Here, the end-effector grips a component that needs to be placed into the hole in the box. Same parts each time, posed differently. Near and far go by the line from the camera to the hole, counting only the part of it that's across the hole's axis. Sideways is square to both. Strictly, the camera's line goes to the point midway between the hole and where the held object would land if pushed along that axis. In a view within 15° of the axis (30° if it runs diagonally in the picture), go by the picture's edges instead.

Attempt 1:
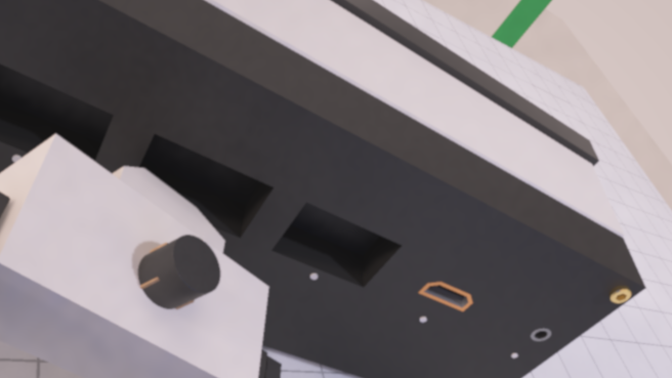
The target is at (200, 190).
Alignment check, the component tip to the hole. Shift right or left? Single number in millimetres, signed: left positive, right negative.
-8.9

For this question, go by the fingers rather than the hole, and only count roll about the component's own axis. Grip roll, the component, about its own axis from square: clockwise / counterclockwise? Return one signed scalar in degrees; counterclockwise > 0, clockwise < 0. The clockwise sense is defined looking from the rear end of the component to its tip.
-3.5

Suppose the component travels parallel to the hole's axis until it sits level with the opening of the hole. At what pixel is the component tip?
(160, 182)

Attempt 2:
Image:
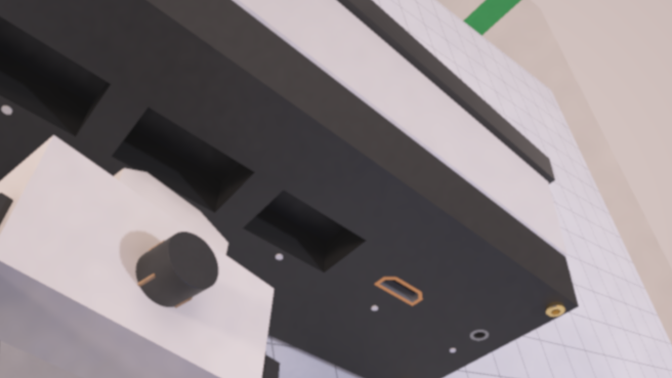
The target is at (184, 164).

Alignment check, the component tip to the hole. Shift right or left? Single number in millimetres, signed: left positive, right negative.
-2.5

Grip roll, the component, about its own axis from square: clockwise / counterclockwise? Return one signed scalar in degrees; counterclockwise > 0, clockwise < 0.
0.0

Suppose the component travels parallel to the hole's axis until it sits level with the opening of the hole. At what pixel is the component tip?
(174, 159)

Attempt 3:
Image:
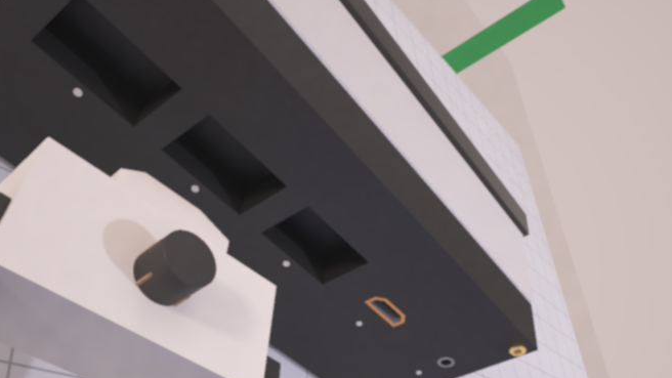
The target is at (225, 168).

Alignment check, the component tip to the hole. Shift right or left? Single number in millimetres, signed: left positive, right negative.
-11.3

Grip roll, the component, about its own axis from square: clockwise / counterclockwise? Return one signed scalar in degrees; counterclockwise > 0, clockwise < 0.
+2.3

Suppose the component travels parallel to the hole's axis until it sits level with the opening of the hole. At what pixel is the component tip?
(190, 132)

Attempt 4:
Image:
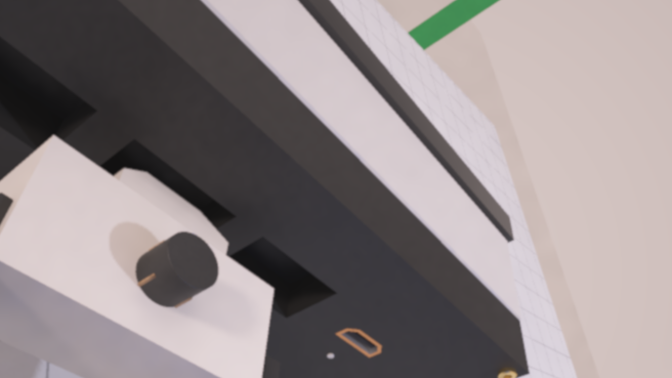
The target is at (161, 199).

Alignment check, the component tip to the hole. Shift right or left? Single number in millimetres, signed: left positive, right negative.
0.0

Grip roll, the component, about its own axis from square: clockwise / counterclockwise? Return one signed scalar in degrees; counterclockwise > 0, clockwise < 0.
0.0

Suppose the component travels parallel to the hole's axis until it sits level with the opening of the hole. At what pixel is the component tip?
(161, 199)

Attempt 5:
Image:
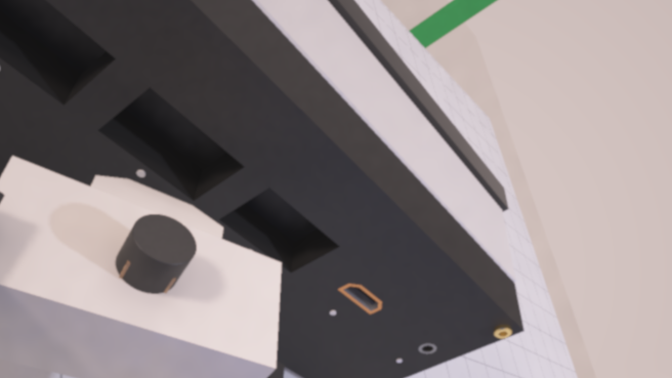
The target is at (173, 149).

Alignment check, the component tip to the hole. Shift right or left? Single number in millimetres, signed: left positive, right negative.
-0.3

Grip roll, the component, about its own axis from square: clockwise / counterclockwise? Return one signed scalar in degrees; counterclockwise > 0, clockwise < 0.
+17.9

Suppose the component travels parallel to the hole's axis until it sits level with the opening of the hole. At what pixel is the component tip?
(168, 161)

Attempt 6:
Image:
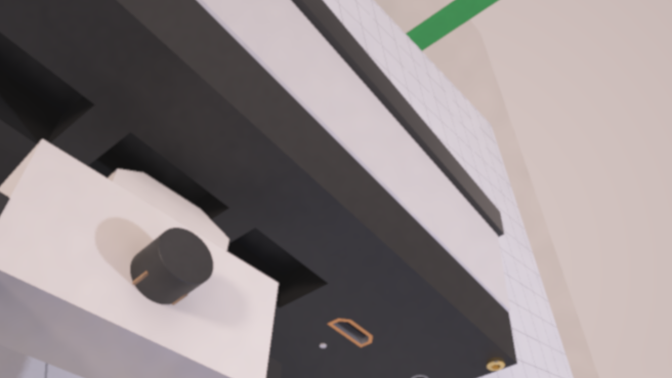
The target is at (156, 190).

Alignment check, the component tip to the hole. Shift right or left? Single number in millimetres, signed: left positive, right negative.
+1.5

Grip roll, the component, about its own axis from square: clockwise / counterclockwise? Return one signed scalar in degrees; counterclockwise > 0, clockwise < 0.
+4.9

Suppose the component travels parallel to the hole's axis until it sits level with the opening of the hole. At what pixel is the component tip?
(166, 183)

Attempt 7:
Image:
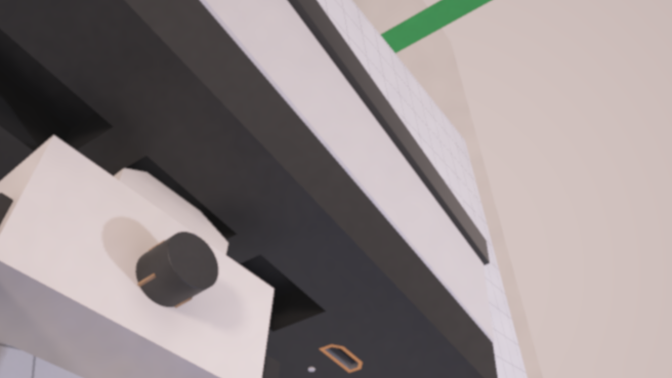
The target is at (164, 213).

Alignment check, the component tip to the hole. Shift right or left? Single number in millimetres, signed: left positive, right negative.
-1.6

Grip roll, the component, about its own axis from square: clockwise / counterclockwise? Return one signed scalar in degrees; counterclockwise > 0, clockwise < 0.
0.0

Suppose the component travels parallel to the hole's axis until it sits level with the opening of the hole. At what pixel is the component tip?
(160, 201)

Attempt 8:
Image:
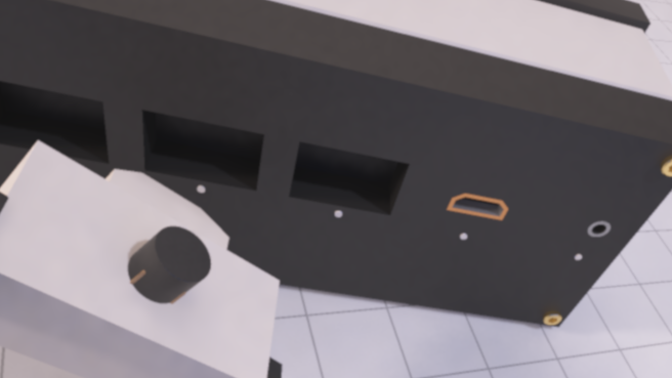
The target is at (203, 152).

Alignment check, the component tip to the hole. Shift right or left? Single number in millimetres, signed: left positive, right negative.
-5.9

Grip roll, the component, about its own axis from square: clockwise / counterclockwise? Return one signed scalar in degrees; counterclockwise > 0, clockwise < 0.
+6.7

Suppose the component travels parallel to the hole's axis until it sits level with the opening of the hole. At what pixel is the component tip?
(177, 147)
